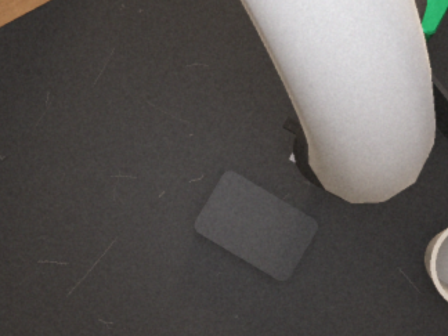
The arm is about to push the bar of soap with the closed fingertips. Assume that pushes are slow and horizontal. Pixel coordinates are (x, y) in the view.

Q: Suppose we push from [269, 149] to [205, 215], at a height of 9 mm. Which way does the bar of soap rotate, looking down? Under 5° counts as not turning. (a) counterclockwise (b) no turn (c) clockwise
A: a
